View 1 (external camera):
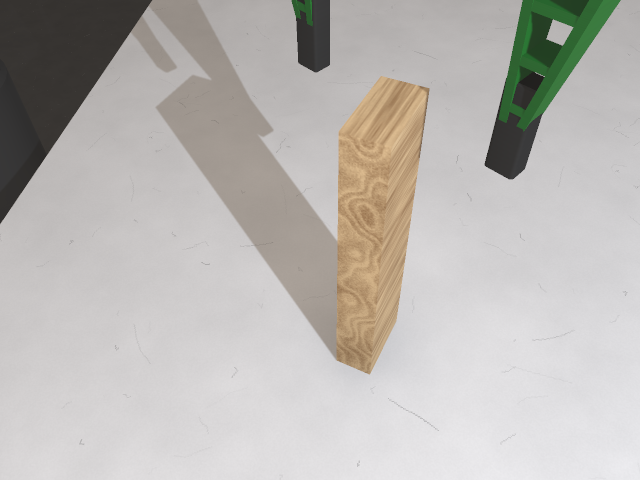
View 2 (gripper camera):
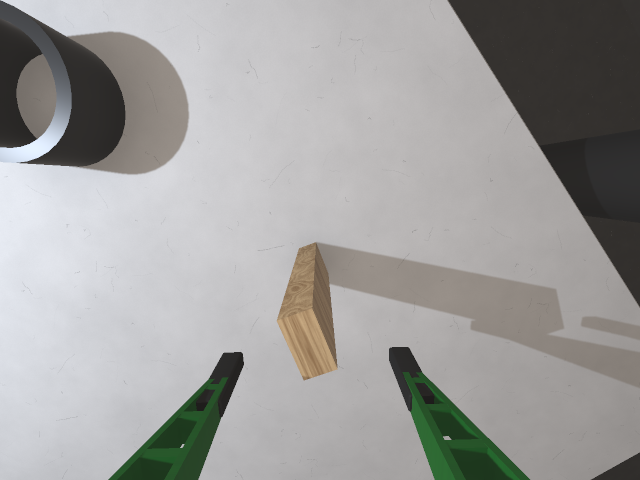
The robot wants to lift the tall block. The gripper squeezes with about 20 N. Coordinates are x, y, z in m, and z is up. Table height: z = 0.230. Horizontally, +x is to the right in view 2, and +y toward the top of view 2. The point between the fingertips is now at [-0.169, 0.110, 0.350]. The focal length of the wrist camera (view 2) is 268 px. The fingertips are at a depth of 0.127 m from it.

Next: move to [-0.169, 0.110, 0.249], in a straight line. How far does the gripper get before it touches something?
About 0.087 m

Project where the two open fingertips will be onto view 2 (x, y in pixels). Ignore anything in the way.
[276, 281] and [358, 278]
